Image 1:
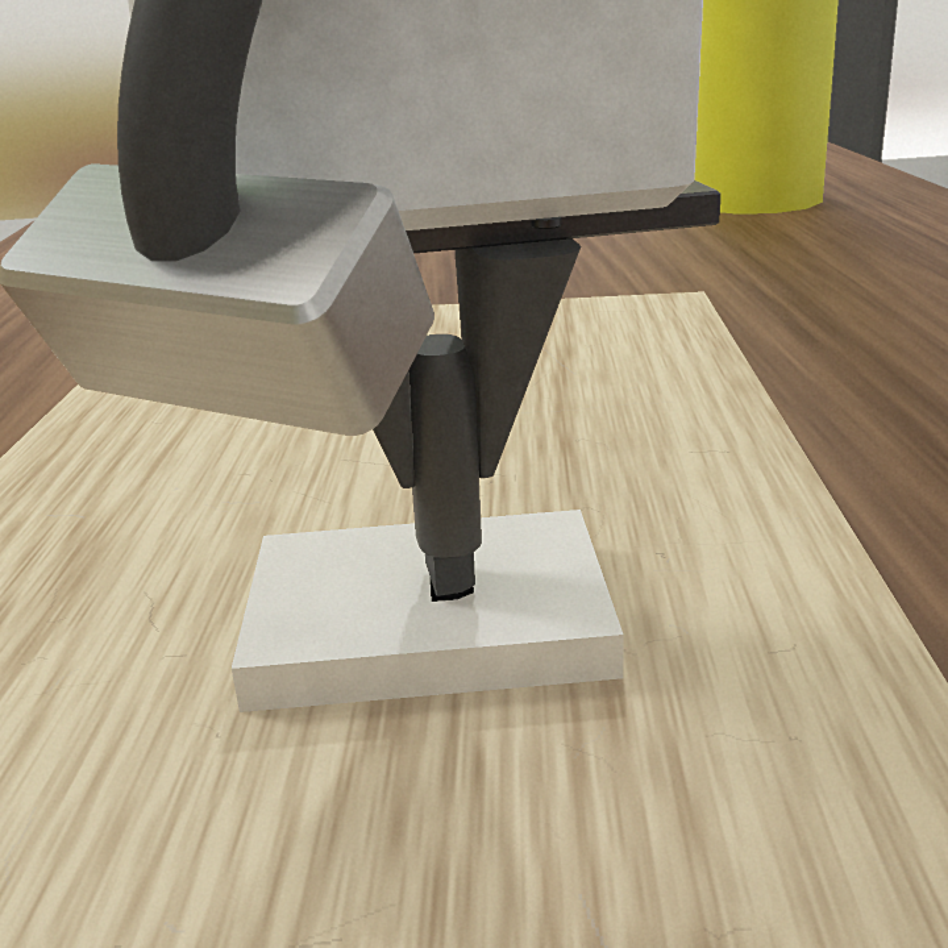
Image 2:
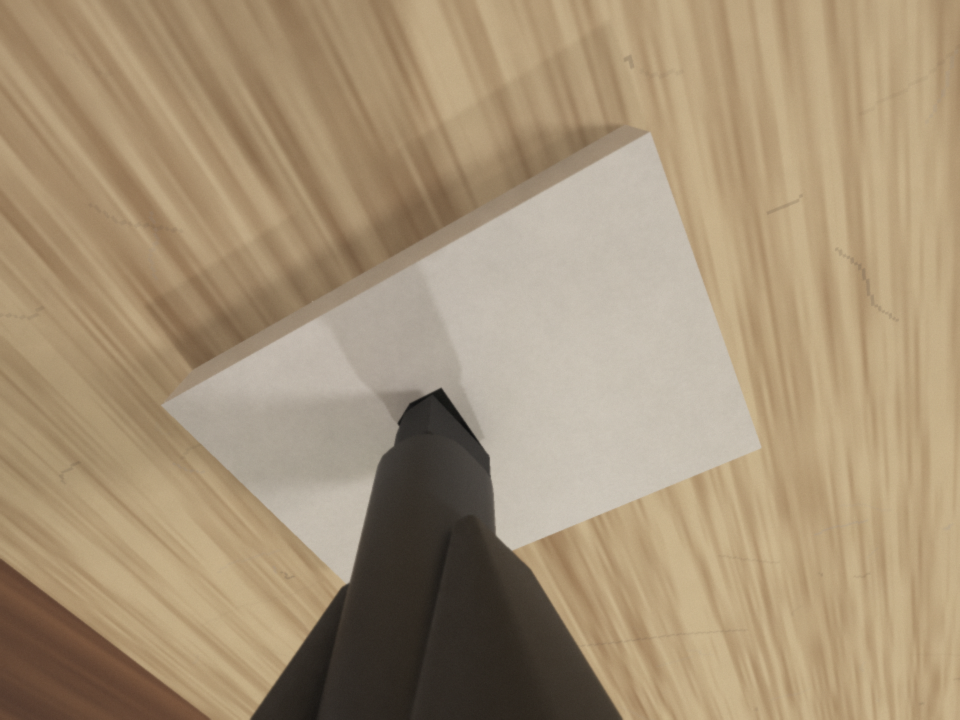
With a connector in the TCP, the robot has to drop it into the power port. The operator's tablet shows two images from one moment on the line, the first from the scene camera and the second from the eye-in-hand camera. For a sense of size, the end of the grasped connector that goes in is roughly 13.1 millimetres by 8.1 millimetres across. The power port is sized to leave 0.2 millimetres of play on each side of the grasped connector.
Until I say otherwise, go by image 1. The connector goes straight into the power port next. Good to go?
No. Twist the connector 8.1° clockwise, as seen from its back end. Then push it straight in.

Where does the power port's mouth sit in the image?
(451, 582)

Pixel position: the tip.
(450, 577)

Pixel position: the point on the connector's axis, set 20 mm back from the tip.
(445, 487)

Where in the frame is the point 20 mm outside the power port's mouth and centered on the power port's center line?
(444, 492)

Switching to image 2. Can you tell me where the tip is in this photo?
(439, 439)

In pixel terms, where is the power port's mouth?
(439, 434)

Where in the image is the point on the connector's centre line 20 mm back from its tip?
(430, 551)

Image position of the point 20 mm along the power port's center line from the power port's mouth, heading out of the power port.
(434, 543)

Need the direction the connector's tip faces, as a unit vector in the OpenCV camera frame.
[-0.02, -0.47, 0.88]

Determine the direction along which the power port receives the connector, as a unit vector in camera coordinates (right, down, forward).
[-0.04, -0.48, 0.88]

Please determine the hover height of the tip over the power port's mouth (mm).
1.3

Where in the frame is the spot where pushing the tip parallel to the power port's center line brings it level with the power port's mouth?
(439, 433)

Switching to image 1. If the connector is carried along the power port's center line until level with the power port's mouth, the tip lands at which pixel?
(451, 582)
